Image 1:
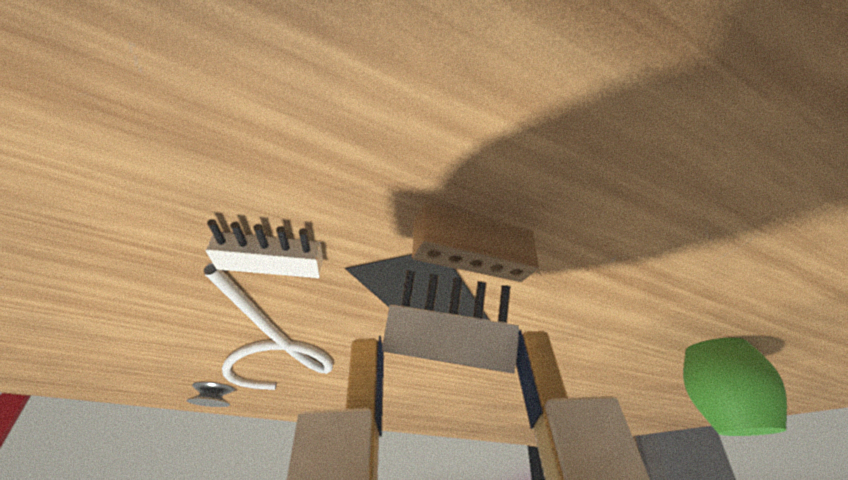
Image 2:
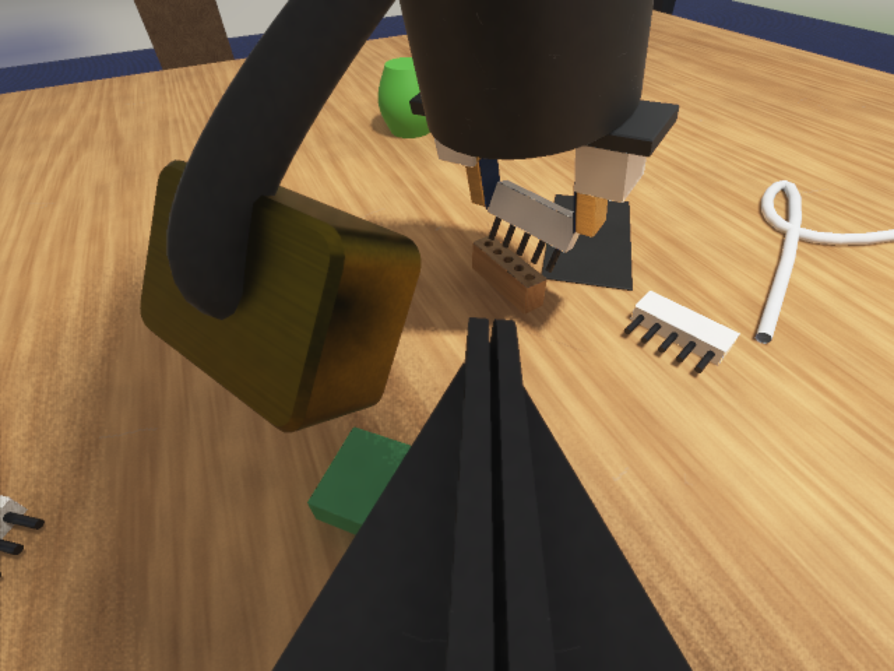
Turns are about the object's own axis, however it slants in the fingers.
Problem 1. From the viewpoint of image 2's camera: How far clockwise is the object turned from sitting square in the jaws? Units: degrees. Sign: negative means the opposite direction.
-3
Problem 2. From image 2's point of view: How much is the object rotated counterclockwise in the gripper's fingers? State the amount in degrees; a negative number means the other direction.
3
